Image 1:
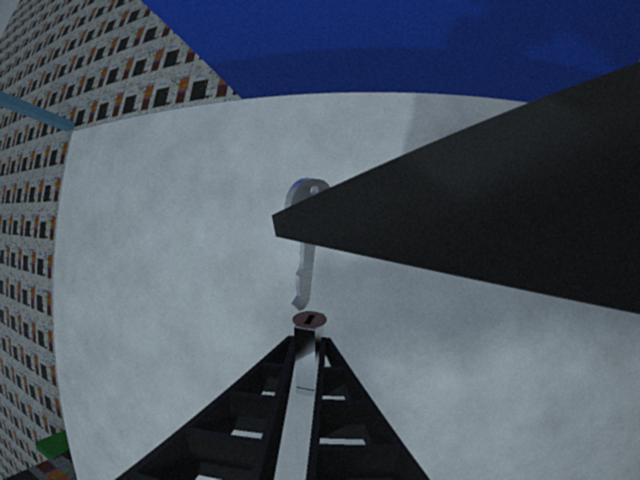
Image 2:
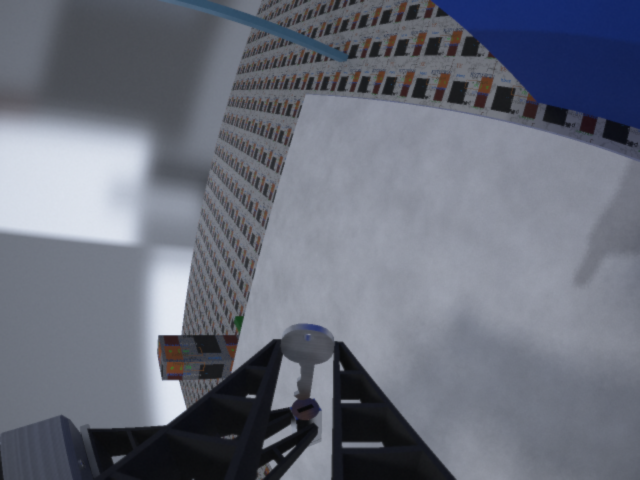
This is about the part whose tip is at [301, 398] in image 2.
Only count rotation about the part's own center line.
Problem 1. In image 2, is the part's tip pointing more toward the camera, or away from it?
away
